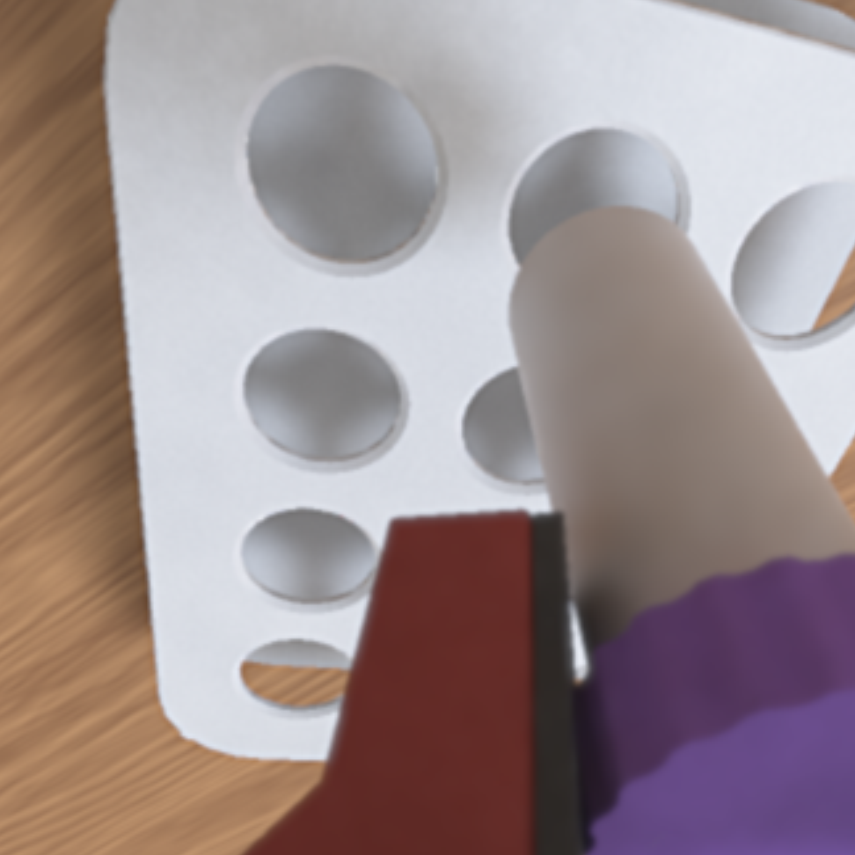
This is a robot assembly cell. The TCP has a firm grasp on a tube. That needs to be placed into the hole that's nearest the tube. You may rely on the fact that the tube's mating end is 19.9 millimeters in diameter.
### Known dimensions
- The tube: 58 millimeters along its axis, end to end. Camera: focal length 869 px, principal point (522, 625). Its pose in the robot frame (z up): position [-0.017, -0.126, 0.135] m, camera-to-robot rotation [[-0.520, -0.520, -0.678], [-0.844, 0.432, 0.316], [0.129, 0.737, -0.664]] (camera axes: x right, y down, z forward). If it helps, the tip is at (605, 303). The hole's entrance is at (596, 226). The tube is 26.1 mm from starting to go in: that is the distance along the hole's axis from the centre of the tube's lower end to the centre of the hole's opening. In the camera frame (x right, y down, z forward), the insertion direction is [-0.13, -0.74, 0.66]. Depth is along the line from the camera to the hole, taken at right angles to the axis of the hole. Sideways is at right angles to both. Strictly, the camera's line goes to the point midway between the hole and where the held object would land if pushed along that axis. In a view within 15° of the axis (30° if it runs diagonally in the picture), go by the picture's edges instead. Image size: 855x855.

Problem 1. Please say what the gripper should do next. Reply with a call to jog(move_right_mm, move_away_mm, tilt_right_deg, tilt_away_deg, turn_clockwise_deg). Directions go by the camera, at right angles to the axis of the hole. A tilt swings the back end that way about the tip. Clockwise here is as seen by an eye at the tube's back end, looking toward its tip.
jog(2.2, 5.2, 0, 0, 0)

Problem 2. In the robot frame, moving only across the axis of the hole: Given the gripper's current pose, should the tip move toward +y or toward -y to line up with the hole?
-y

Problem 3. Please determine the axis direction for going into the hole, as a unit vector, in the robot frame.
[0.00, 0.00, -1.00]

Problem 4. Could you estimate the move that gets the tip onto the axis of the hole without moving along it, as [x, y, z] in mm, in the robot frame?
[-5.4, -1.6, 0.0]

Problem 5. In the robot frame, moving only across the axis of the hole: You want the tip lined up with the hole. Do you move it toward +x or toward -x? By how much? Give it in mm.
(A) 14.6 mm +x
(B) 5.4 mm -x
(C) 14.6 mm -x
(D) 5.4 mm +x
B

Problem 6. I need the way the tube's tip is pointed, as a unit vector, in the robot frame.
[0.01, 0.00, -1.00]
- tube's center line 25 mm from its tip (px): (664, 456)
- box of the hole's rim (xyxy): [509, 131, 682, 308]
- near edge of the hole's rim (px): (562, 142)
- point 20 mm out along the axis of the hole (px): (630, 306)
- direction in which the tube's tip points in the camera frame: [-0.13, -0.74, 0.66]
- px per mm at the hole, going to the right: 8.4
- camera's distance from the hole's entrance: 11.9 cm
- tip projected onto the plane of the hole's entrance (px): (563, 196)
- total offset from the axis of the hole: 5.6 mm
